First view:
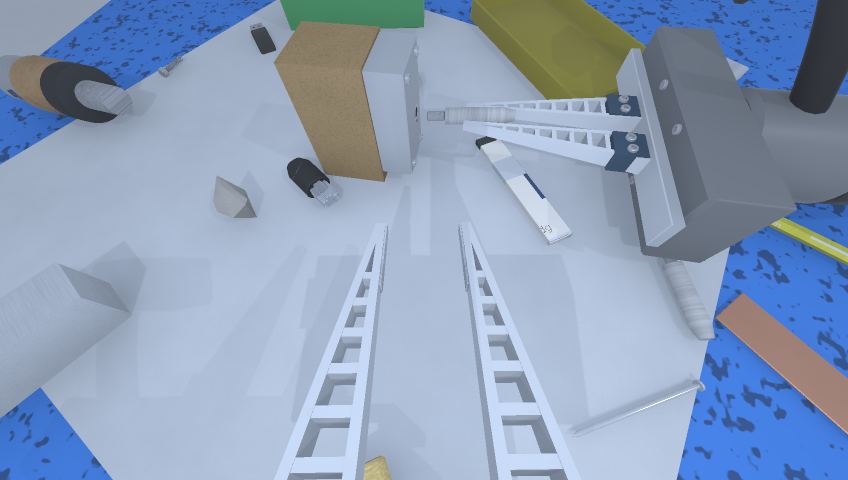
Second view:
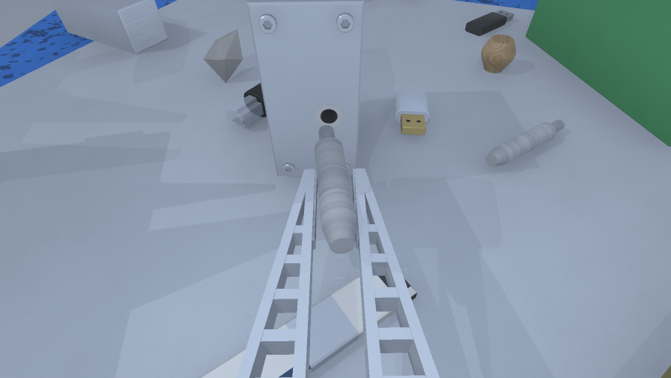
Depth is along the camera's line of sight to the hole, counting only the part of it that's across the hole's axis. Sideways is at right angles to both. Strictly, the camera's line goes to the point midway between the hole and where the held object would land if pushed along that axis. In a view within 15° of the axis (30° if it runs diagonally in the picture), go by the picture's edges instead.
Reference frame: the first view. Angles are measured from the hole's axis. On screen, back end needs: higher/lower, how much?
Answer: Lower, 6°
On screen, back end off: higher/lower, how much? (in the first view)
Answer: Higher, 6°
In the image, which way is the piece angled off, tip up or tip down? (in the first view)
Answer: Tip down
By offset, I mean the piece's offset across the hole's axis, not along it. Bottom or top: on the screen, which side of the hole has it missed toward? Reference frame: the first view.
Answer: bottom
